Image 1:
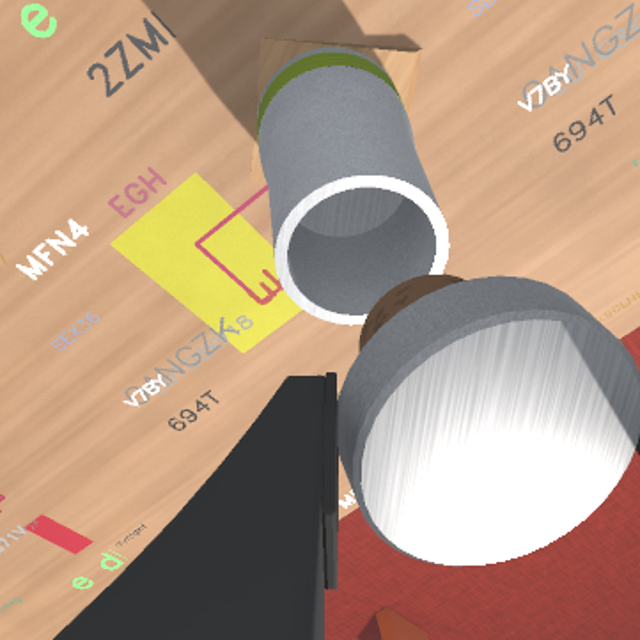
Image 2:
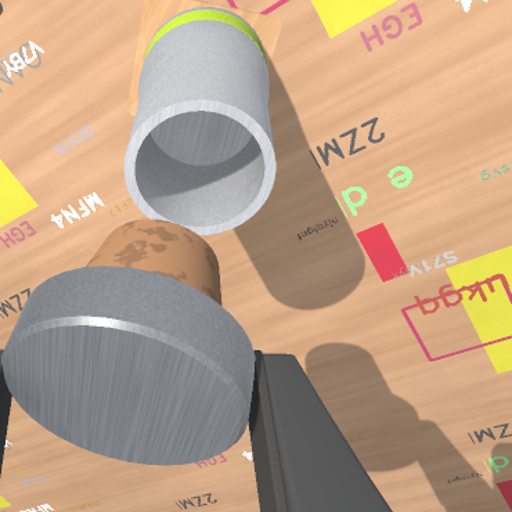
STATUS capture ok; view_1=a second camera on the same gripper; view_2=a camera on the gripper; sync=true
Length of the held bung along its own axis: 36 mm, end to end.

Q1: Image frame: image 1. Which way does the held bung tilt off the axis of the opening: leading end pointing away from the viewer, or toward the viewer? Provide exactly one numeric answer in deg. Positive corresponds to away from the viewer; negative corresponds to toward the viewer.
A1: +7

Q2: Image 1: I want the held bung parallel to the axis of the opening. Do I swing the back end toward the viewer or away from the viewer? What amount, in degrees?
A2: away, 7°

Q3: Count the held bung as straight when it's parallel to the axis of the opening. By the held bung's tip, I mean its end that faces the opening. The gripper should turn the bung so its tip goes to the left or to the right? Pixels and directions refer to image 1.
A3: So the tip goes to the right.

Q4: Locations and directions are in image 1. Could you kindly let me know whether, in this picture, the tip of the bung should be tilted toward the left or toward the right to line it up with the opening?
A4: The tip should be tilted toward the right.

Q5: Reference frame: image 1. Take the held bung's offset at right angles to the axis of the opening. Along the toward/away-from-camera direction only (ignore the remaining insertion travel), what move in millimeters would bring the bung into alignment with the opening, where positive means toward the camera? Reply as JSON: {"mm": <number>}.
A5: {"mm": -1.8}

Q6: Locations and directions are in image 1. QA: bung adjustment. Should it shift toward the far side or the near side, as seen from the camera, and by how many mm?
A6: Far side, 1.8 mm

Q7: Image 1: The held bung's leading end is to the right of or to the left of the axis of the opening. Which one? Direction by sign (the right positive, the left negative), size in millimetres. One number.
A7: +7.9
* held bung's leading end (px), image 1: (426, 338)
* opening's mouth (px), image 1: (362, 254)
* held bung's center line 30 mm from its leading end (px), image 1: (490, 431)
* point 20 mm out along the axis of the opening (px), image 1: (375, 309)
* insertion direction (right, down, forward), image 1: [-0.10, -0.62, 0.78]
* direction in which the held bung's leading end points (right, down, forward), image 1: [-0.22, -0.48, 0.85]
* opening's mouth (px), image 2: (198, 172)
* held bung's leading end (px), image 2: (160, 264)
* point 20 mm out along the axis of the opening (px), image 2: (196, 214)
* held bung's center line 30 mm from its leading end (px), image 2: (127, 378)
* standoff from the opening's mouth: 35.0 mm
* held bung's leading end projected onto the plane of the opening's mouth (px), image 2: (169, 183)
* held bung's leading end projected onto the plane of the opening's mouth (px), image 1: (395, 238)

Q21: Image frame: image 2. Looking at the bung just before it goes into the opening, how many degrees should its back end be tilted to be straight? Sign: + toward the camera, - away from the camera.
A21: +9°

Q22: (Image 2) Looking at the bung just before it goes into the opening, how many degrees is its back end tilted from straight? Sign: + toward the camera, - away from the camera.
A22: -9°
